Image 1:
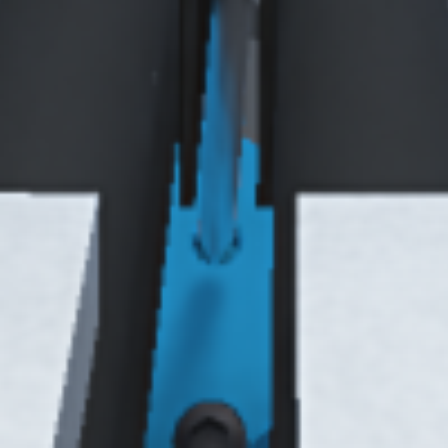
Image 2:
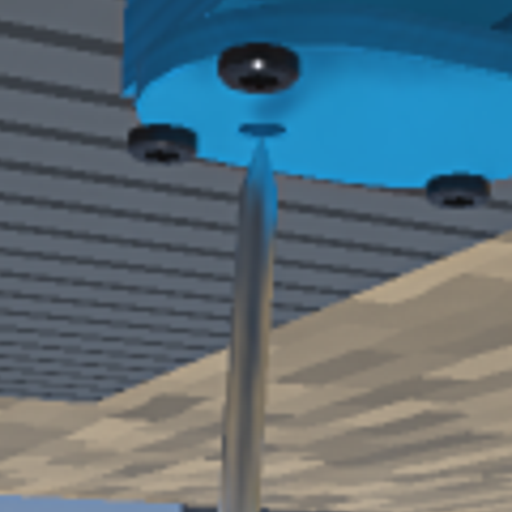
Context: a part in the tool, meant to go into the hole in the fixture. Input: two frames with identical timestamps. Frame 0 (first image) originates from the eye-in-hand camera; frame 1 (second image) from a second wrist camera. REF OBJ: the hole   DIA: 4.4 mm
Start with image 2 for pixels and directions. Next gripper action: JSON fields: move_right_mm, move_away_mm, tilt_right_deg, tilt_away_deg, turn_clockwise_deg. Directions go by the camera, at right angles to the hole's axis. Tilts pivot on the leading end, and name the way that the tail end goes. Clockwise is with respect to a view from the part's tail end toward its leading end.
{"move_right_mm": 0.0, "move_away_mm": 3.0, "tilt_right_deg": 3, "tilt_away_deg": -2, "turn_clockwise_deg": 0}
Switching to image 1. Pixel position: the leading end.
(214, 262)
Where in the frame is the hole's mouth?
(216, 240)
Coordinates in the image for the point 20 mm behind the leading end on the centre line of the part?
(222, 133)
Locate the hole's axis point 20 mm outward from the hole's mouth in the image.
(213, 118)
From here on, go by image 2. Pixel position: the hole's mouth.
(262, 132)
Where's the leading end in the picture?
(262, 137)
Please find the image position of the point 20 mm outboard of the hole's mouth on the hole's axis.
(258, 347)
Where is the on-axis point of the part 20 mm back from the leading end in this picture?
(248, 360)
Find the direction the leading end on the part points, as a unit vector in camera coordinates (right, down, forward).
[0.05, -0.97, 0.24]
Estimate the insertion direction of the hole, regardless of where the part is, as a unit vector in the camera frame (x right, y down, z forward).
[0.01, -0.96, 0.28]
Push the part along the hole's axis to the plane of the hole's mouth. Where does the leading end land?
(262, 121)
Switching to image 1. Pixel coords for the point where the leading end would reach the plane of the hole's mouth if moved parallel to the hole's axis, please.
(214, 271)
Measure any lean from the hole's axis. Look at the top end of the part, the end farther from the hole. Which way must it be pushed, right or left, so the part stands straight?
Left
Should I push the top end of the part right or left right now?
Left
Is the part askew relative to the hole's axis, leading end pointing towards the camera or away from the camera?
towards
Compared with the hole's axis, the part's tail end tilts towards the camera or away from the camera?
away
